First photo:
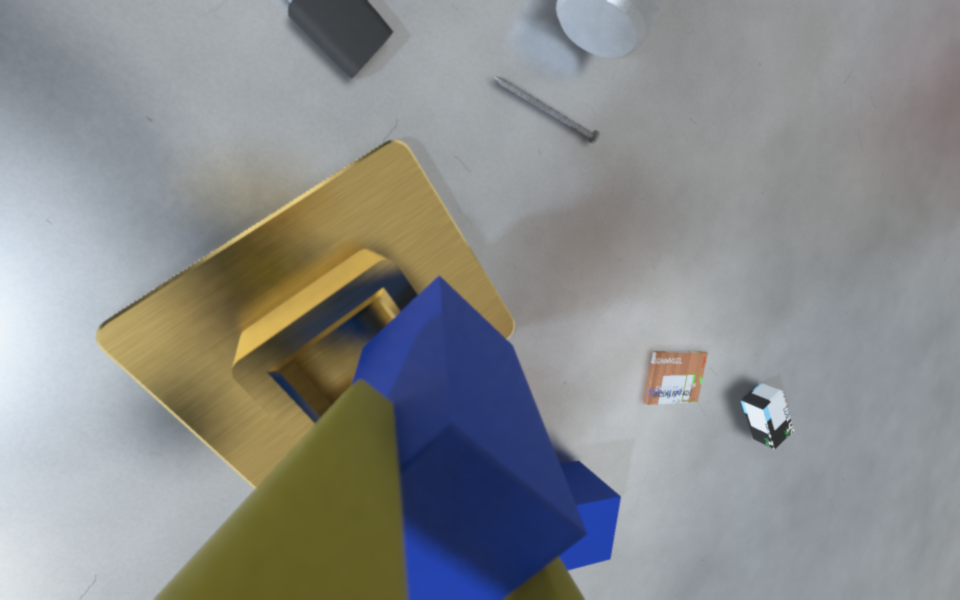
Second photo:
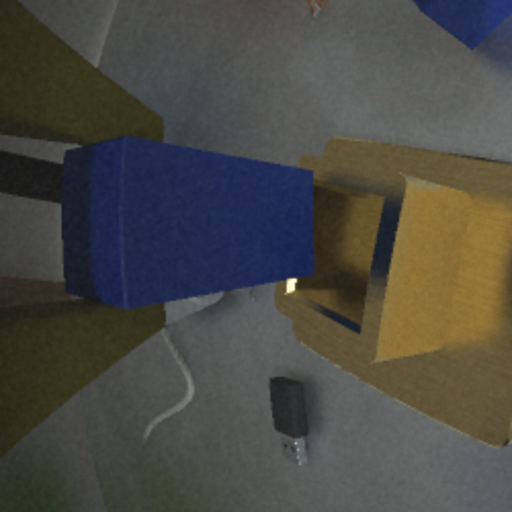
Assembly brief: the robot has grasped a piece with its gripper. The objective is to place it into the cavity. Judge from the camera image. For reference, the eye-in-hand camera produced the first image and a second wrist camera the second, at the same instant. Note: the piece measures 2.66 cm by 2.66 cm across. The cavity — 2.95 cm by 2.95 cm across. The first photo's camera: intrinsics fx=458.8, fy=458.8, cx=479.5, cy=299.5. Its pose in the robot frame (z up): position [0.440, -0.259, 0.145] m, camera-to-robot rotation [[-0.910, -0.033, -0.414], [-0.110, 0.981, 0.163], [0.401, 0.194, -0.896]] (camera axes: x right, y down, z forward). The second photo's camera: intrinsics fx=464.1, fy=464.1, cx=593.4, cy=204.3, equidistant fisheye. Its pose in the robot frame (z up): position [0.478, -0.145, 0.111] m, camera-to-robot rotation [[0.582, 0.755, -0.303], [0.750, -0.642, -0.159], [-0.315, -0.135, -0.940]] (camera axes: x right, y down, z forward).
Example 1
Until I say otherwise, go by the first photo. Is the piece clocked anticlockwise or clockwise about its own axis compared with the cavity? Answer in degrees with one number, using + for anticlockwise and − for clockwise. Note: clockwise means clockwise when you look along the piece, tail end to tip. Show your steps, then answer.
Across its tip, its midline runs from (403, 378) to (475, 312)
Matched to the cavity, that would run from (396, 370) to (482, 320)
So it's rolled about 13° anticlockwise
Final answer: +13
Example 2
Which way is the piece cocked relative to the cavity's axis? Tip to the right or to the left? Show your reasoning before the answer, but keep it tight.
Tip at (439, 345)
50 mm back along its center line: (446, 491)
If it were straight, that would be at (543, 437)
The difference has a component of 90.8 px to the left
At about 6.12 px/mm, that's 90.8 / 6.12 = 14.8 mm
Its tail end leans asin(14.8 / 50) = 17° that way, so its tip points to the right
Final answer: right
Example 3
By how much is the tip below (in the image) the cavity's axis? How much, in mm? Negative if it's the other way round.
-7.9
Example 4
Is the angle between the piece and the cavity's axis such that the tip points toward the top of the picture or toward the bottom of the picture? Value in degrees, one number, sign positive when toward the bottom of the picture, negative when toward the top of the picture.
-8
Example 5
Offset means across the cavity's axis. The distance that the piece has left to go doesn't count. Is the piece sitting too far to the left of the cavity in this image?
No
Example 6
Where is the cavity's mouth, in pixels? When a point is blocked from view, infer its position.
(367, 377)
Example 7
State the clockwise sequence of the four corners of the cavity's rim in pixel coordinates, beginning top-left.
(277, 372), (381, 297), (444, 382), (353, 455)
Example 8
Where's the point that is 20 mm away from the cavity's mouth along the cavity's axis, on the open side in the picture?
(384, 410)
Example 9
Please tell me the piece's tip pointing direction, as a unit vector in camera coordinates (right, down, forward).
[-0.11, -0.35, 0.93]
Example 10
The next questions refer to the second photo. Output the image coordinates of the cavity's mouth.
(328, 250)
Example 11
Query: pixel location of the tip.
(276, 222)
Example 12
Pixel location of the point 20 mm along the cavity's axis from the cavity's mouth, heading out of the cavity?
(263, 244)
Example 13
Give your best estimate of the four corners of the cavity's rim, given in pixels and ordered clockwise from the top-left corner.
(308, 183), (378, 202), (356, 325), (289, 289)
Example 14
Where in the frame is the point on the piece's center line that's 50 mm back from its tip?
(126, 222)
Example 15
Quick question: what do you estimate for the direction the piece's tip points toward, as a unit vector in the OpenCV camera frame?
[0.00, 0.03, 1.00]
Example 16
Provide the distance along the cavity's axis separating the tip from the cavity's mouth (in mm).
5.5 mm
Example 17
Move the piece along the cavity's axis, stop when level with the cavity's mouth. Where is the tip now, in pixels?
(292, 224)
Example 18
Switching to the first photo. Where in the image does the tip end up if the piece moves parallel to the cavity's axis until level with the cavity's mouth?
(432, 339)
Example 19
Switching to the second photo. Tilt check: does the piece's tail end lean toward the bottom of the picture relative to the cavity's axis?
yes
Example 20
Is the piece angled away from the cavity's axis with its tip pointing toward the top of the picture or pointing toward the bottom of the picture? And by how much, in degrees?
up, 5°
